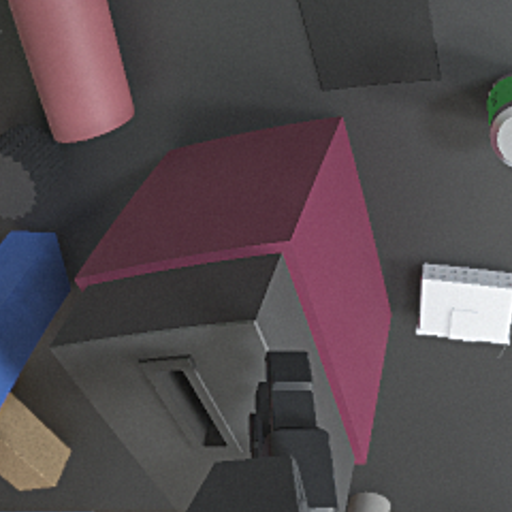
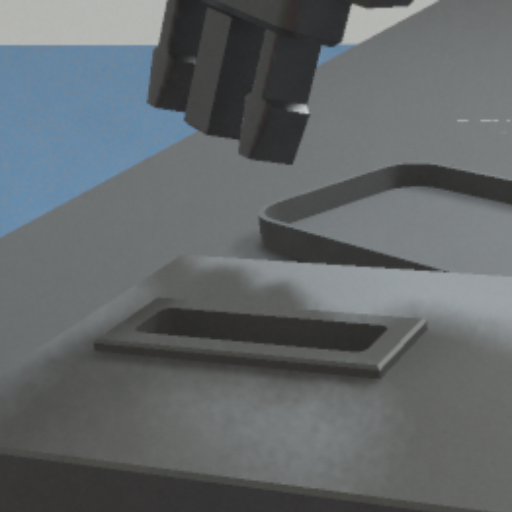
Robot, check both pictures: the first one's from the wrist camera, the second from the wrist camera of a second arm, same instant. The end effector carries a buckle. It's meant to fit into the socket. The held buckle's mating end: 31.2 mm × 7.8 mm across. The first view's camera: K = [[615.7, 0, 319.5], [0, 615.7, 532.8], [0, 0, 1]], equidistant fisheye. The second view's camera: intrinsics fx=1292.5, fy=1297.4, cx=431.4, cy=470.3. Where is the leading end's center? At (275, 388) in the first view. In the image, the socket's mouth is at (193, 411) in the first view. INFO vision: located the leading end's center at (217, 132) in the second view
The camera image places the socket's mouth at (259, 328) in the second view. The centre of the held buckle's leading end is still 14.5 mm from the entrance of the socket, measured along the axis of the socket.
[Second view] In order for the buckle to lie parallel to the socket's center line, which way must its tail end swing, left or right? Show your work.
Leading end at (217, 132)
10 mm back along its center line: (232, 63)
If it were straight, that would be at (207, 61)
The difference has a component of 25.2 px right
At about 7.12 px/mm, that's 25.2 / 7.12 = 3.5 mm
Its tail end leans asin(3.5 / 10) = 20° that way, so its leading end points left
Answer: Left
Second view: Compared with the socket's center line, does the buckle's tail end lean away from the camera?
Yes
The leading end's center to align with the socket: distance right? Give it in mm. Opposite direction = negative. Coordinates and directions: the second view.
1.8
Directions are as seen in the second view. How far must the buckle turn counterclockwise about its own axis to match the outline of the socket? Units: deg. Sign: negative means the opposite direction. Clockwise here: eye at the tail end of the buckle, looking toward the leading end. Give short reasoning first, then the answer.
Across its leading end, its midline runs from (194, 129) to (239, 136)
Matched to the socket, that would run from (204, 133) to (230, 132)
So it's rolled about 28° clockwise
Answer: 28
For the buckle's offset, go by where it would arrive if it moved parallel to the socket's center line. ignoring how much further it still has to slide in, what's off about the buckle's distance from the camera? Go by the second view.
it's too far
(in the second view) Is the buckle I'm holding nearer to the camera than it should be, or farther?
It's farther than it should be.
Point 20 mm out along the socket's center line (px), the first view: (169, 473)
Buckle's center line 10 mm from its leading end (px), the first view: (279, 432)
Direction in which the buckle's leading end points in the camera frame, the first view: [-0.11, -0.96, 0.26]
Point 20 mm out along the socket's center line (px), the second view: (236, 166)
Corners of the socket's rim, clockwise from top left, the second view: (130, 331), (165, 307), (391, 325), (363, 352)
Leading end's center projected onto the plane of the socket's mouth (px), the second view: (231, 230)
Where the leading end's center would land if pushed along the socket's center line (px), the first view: (290, 339)
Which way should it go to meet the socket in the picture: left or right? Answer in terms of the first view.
Left
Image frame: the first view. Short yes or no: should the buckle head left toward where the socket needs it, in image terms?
Yes
